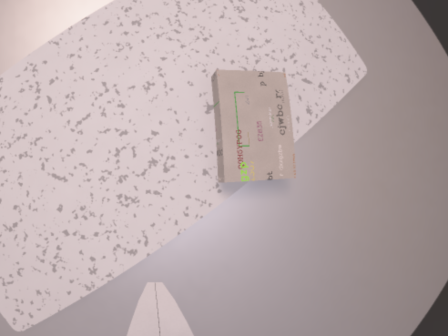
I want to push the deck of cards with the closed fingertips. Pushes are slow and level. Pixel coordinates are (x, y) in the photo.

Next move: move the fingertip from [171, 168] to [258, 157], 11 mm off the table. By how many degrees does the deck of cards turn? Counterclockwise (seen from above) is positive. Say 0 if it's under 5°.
31
